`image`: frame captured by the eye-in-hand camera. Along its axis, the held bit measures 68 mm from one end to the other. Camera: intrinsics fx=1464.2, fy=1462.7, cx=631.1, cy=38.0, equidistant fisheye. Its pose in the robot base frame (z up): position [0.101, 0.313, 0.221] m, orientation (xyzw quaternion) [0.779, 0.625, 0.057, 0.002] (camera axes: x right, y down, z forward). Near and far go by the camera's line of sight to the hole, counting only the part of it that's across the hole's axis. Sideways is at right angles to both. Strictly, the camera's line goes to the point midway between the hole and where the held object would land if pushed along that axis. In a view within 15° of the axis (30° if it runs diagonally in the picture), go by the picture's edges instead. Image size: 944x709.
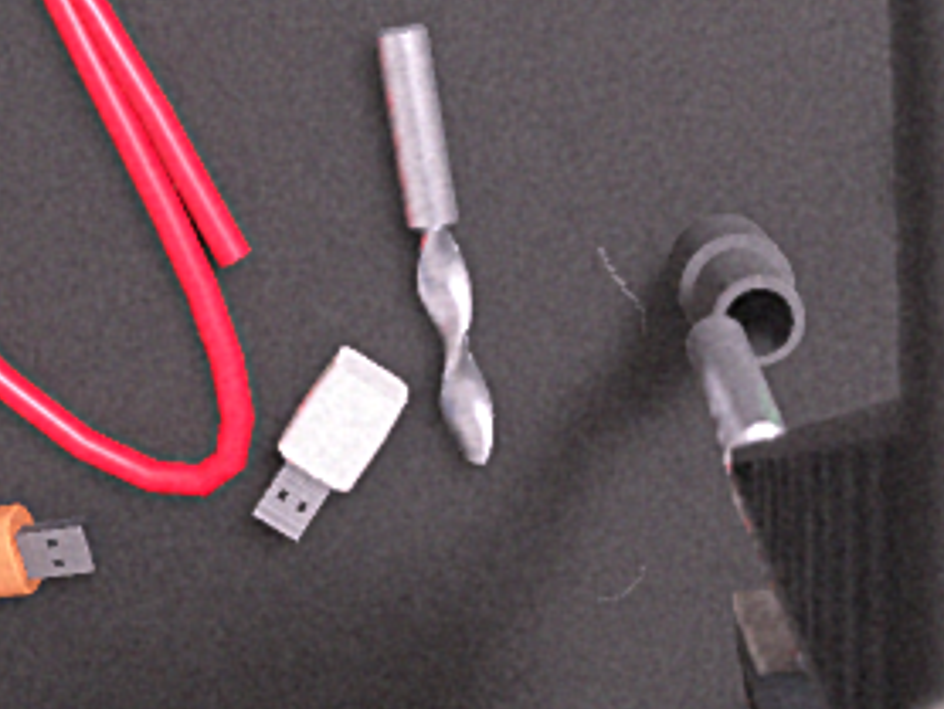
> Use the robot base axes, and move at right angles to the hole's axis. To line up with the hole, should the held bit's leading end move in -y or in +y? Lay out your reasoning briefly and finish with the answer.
Move right ≈ 6.2 mm, along [-0.29, 0.96, 0.00]
Move away from the camera ≈ 1.3 mm, along [0.96, 0.29, 0.00]
y: 6.2 × 0.96 + 1.3 × 0.29 = 6.3 mm
=> +y

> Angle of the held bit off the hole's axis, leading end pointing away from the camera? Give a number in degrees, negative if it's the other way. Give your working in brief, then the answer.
If it were straight, the held bit would be seen about 18° from end-on
It's seen about 29° from end-on
Its tail end leans 29 - 18 = 11° away from the camera, so its leading end points toward the camera
=> -11

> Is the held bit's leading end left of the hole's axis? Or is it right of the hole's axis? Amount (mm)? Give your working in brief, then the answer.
Leading end at [714, 339], hole at [758, 322]
Gap along the axis ≈ 0.8 mm
Pushed straight in, it lands at [713, 338]
Its miss has a component of 46.4 px left
Scale that way ≈ 7.49 px/mm
Offset = 46.4 / 7.49 = 6.2 mm
=> 6.2 mm left

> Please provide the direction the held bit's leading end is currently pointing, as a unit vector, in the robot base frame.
[-0.20, 0.00, -0.98]

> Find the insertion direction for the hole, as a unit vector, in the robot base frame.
[0.00, 0.00, -1.00]

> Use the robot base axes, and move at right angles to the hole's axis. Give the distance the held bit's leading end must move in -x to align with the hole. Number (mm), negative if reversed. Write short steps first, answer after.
Move right ≈ 6.2 mm, along [-0.29, 0.96, 0.00]
Move away from the camera ≈ 1.3 mm, along [0.96, 0.29, 0.00]
x: 6.2 × -0.29 + 1.3 × 0.96 = -0.5 mm
=> 0.5

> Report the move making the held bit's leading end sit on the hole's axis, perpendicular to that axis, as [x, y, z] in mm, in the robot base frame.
[-0.6, 6.3, 0.0]

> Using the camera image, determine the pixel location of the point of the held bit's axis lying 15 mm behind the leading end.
[735, 394]

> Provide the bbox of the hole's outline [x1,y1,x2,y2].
[723, 288, 793, 356]

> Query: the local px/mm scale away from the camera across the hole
7.1

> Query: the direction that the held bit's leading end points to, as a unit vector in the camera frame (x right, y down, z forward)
[-0.12, -0.26, 0.96]

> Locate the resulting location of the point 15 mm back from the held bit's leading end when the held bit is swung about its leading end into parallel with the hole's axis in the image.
[731, 372]
